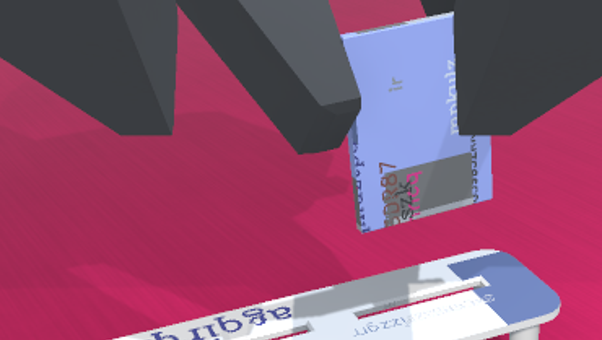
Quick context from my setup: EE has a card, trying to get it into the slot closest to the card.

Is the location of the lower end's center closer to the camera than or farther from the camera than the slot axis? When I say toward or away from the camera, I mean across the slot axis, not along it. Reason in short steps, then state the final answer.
Lower end at (425, 214), slot at (421, 297)
Gap along the axis ≈ 14.8 mm
Pushed straight in, it lands at (424, 289)
Its miss has a component of 7.5 px farther from the camera
Scale that way ≈ 3.08 px/mm
Offset = 7.5 / 3.08 = 2.4 mm
=> Farther
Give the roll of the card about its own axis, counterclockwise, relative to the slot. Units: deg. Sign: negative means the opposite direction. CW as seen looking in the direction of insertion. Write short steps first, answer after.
Across its lower end, its midline runs from (359, 231) to (489, 197)
Matched to the slot, that would run from (359, 231) to (489, 197)
So it's rolled about 0°
=> 0
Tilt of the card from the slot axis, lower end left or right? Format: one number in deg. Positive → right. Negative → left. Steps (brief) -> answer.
Lower end at (425, 214)
30 mm back along its center line: (414, 34)
If it were straight, that would be at (427, 36)
The difference has a component of 13.6 px left
At about 6.67 px/mm, that's 13.6 / 6.67 = 2.0 mm
Its top leans asin(2.0 / 30) = 4° that way, so its lower end points right
=> +4
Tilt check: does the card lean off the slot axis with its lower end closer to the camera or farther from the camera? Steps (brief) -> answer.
If it were straight, the card would be seen about 63° from end-on
It's seen about 65° from end-on
Its top leans 65 - 63 = 2° farther from the camera, so its lower end points closer to the camera
=> Closer
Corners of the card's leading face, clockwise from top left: (357, 229), (486, 195), (492, 199), (362, 234)
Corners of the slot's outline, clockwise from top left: (352, 310), (479, 277), (487, 284), (358, 317)
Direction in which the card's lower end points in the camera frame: [0.11, 0.88, 0.45]
